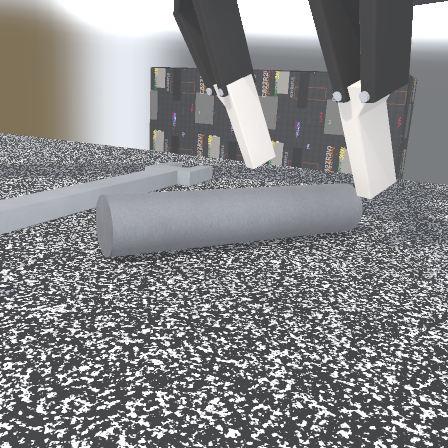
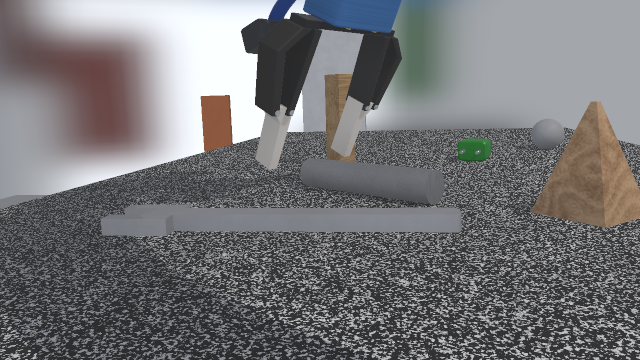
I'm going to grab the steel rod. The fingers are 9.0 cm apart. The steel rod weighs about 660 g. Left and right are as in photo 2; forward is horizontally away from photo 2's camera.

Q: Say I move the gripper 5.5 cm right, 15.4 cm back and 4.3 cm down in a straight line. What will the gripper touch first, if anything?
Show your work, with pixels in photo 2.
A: Path of the gripper's tip: (305, 157) to (386, 248)
Height above the table: 3.1 cm to -1.1 cm
After 3.6 cm, a finger hits the steel rod at (358, 169).
Answer: The steel rod
